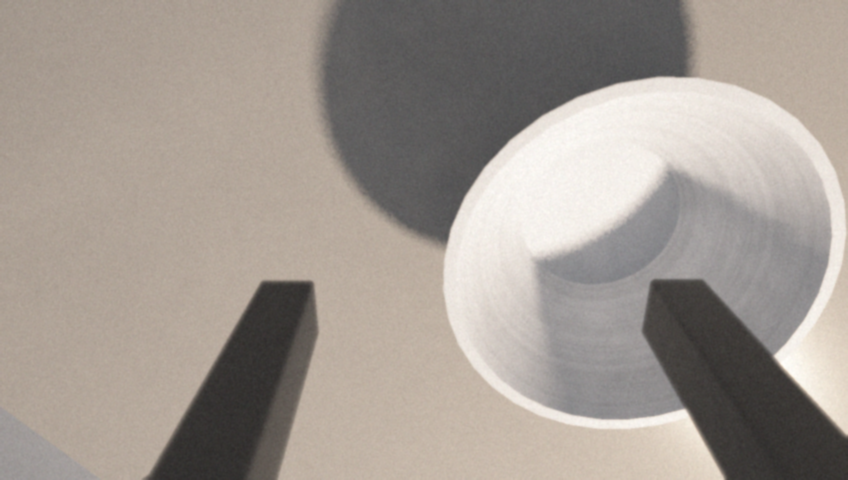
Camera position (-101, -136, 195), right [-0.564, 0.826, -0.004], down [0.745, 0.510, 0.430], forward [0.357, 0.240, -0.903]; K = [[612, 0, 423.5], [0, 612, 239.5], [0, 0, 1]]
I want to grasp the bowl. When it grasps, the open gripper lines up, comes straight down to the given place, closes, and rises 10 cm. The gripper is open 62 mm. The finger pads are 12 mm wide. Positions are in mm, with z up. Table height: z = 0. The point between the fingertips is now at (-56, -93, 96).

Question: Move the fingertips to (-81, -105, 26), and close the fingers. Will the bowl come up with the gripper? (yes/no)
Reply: no
